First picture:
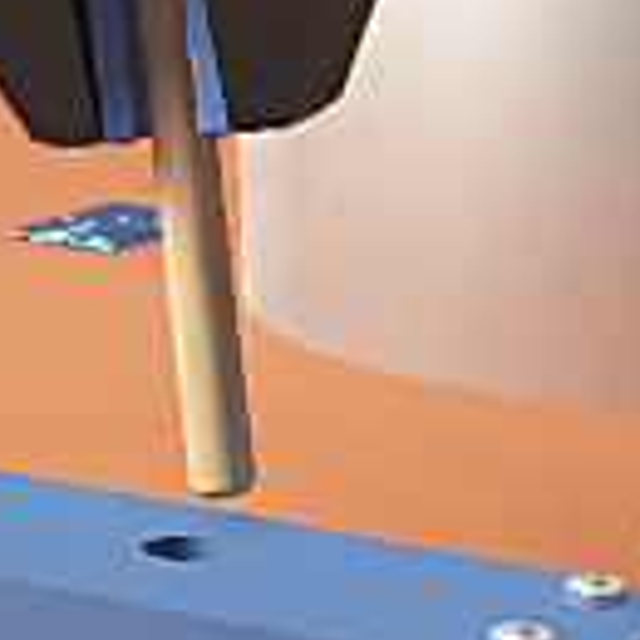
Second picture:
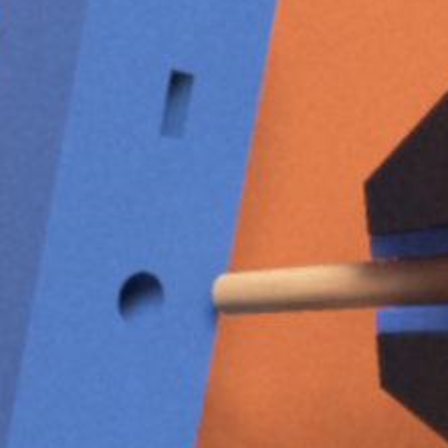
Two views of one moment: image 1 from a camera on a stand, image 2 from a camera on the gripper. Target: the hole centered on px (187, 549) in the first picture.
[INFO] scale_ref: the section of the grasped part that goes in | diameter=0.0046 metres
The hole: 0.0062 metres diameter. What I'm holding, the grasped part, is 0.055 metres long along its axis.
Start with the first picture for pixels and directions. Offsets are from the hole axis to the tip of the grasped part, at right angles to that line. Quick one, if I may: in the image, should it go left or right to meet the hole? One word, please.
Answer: left
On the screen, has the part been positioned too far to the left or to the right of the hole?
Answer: It has been positioned too far to the right.
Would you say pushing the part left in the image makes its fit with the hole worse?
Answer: No
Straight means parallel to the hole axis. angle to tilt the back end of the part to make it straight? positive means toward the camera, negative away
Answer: +4.1°
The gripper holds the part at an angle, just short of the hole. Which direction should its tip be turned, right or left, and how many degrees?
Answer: Left, 9.3 degrees
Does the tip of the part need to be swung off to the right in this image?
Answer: No.
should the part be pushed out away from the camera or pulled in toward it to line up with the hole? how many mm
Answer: pulled in toward the camera, 10 mm
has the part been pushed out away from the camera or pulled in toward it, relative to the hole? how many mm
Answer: pushed out away from the camera, 10 mm
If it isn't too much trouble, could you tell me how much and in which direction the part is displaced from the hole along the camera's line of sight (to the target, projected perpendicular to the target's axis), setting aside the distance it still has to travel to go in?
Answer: 10 mm away from the camera
